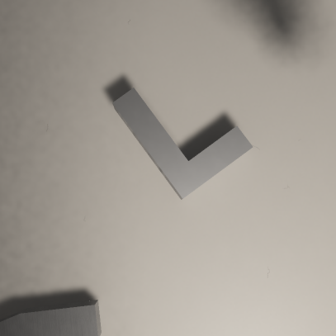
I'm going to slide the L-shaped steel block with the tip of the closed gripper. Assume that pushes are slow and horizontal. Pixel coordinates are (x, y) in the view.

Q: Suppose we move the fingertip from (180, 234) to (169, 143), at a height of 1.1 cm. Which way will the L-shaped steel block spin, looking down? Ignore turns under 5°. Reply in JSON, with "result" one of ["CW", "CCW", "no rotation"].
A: {"result": "no rotation"}
